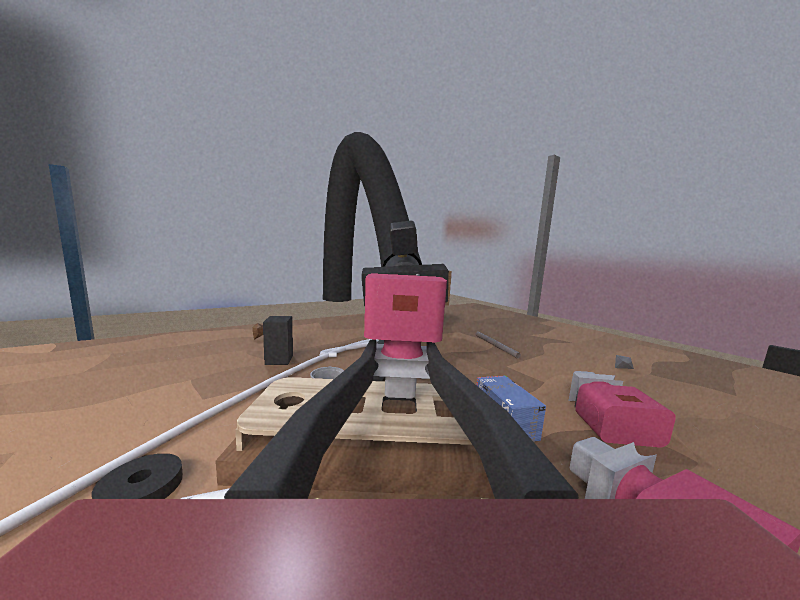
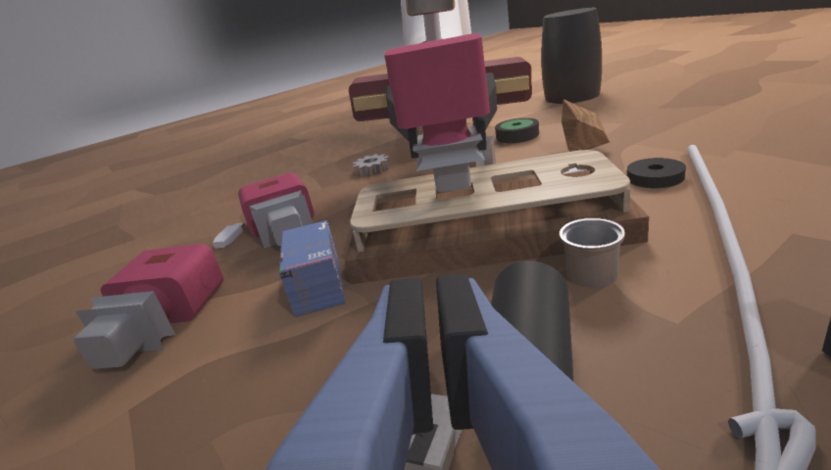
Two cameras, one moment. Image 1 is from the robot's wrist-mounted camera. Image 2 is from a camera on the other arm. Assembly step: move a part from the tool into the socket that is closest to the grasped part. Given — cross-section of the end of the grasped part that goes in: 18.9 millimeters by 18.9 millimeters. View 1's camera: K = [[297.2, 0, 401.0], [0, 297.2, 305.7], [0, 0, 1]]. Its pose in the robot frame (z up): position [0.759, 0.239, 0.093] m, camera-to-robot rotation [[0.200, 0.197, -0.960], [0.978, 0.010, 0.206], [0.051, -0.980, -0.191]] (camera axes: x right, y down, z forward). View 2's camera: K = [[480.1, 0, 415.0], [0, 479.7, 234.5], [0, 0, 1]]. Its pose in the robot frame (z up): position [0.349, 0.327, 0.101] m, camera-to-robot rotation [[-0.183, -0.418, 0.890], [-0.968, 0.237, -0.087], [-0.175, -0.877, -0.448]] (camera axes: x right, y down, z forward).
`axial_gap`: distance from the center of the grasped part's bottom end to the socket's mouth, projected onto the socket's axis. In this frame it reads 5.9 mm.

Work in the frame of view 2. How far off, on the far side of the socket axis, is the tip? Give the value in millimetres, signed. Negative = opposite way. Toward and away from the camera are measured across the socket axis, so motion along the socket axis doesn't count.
-5.6
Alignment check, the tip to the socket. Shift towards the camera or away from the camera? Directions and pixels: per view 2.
away
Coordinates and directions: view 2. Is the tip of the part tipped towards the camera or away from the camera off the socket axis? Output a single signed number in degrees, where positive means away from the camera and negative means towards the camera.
0
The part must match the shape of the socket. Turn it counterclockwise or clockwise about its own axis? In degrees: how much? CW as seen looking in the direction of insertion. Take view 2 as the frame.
0°
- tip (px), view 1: [400, 390]
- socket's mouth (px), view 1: [399, 404]
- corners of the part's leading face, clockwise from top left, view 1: [386, 383], [413, 385], [414, 398], [385, 397]
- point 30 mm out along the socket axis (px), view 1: [401, 358]
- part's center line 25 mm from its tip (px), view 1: [402, 353]
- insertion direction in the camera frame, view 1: [-0.05, 0.98, 0.19]
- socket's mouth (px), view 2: [454, 190]
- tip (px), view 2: [453, 184]
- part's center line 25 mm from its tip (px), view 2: [446, 139]
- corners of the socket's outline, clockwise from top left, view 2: [435, 186], [471, 180], [474, 194], [436, 200]
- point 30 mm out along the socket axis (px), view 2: [446, 138]
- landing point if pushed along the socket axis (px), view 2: [454, 194]
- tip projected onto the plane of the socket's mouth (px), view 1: [399, 399]
